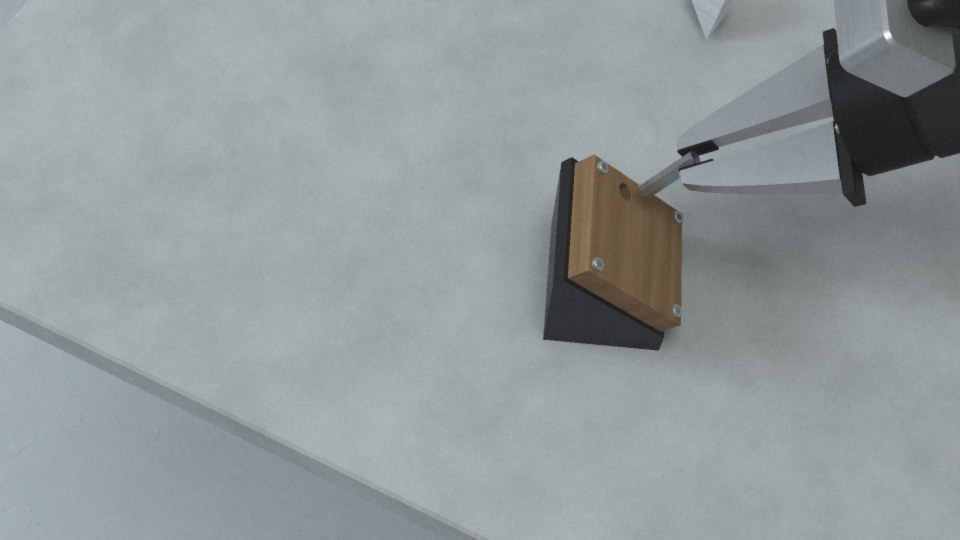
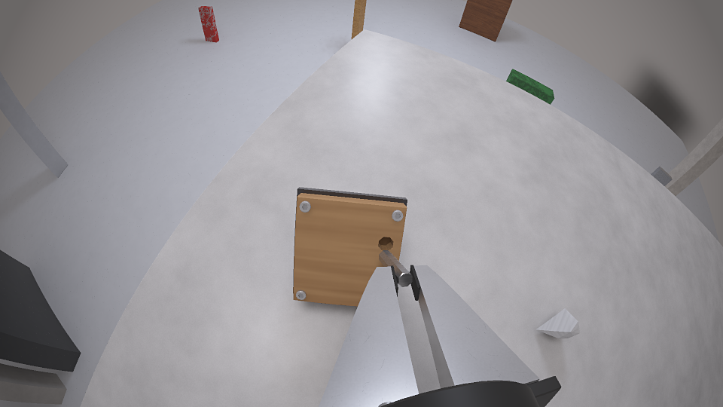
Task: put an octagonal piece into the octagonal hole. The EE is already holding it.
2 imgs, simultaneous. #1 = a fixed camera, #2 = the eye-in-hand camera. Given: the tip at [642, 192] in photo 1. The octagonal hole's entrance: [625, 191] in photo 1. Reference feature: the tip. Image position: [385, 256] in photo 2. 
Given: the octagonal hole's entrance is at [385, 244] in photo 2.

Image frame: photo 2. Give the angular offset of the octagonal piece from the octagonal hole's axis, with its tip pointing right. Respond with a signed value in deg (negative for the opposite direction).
-11
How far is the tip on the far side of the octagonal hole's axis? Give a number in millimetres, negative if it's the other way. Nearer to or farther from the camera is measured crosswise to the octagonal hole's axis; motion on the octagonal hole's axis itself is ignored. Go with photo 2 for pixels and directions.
4.5
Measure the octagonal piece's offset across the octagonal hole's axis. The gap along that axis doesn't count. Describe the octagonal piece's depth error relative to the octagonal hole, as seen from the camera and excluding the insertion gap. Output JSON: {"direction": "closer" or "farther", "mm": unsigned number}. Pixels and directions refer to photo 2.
{"direction": "farther", "mm": 4.5}
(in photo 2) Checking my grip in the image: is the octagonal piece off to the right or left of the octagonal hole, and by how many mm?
Left, 2.8 mm
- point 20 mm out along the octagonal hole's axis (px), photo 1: [656, 178]
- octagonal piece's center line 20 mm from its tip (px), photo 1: [672, 172]
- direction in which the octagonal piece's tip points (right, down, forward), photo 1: [-0.67, 0.46, 0.58]
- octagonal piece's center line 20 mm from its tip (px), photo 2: [395, 268]
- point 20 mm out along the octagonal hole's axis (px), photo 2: [390, 256]
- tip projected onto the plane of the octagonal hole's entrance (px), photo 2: [383, 252]
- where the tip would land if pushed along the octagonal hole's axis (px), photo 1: [632, 197]
